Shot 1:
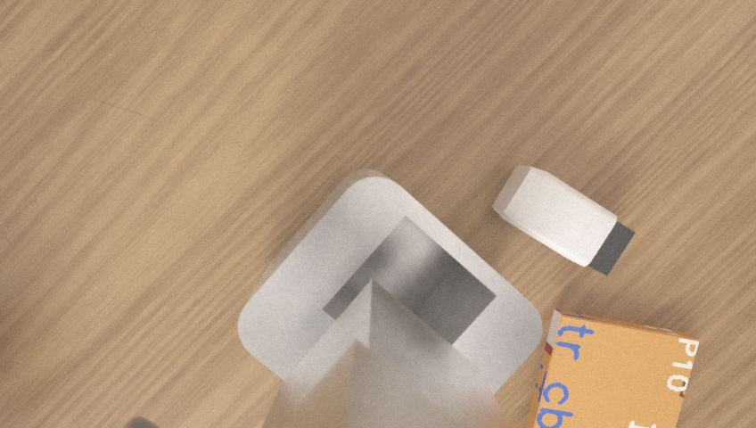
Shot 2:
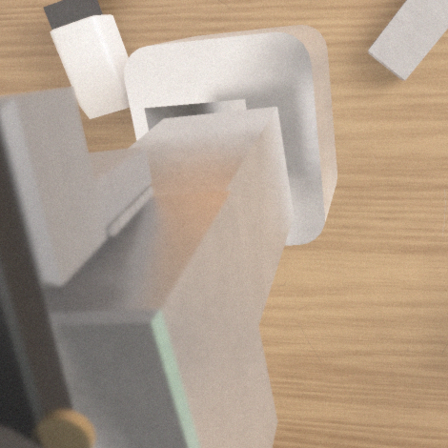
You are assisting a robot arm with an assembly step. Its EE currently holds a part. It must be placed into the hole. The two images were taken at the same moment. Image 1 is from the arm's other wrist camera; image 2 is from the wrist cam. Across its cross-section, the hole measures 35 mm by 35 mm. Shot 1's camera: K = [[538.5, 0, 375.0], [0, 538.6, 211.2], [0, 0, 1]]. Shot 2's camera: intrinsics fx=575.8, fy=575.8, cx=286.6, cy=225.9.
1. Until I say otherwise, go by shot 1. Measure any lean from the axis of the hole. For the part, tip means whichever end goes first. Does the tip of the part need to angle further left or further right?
Further left
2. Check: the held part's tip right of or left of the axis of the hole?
Left
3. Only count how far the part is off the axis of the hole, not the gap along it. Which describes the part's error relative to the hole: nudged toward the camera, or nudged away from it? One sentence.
It's nudged away from the camera.
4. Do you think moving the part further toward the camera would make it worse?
No
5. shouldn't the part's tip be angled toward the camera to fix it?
yes
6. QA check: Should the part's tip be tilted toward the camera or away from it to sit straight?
The tip should be tilted 4° toward the camera.
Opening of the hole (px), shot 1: [410, 302]
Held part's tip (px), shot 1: [380, 376]
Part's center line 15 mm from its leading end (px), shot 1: [380, 402]
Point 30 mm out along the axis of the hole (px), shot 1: [427, 341]
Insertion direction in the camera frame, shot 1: [-0.07, -0.13, 0.99]
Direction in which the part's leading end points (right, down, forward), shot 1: [0.00, -0.07, 1.00]
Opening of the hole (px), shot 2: [202, 155]
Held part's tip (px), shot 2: [230, 168]
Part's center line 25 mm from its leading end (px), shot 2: [207, 202]
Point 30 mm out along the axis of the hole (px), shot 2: [171, 181]
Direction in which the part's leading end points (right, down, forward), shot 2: [0.15, -0.45, 0.88]
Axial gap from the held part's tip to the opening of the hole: 21 mm
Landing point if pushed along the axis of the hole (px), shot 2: [246, 151]
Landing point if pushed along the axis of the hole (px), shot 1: [374, 344]
